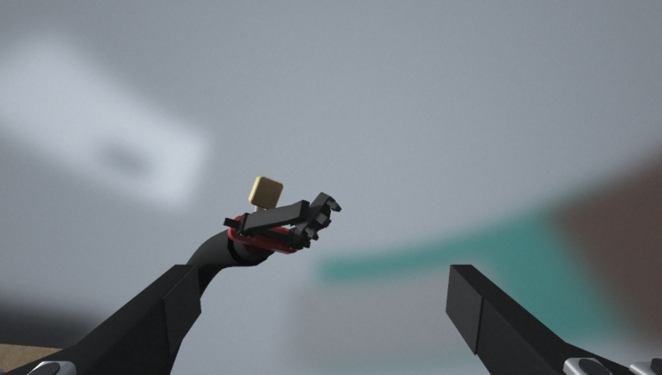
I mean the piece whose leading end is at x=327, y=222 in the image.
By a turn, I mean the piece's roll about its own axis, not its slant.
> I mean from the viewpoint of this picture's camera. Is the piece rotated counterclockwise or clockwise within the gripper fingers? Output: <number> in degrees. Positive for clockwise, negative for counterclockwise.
19
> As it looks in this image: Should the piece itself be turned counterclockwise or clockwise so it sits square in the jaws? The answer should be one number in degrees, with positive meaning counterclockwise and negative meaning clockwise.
19
